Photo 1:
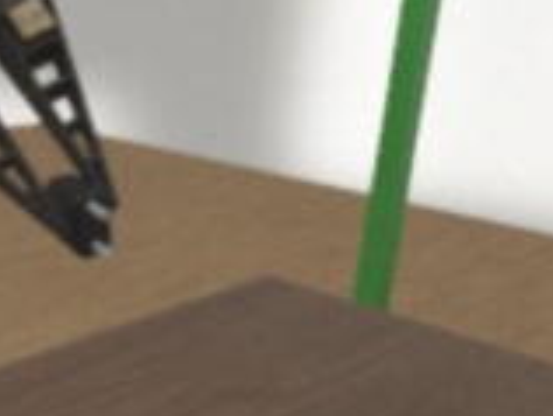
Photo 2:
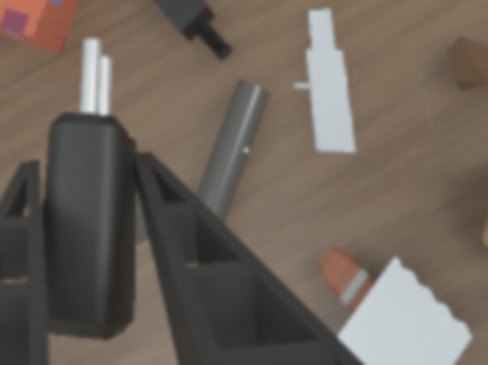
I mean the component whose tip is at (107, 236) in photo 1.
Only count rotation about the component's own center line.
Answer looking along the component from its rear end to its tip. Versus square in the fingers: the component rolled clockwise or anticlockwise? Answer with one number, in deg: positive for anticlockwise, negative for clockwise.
13
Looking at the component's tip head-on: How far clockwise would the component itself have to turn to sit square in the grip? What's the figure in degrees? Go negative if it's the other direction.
-13
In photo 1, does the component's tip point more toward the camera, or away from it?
toward
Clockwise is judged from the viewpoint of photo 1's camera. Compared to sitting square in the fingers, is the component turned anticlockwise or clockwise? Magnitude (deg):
clockwise, 13°
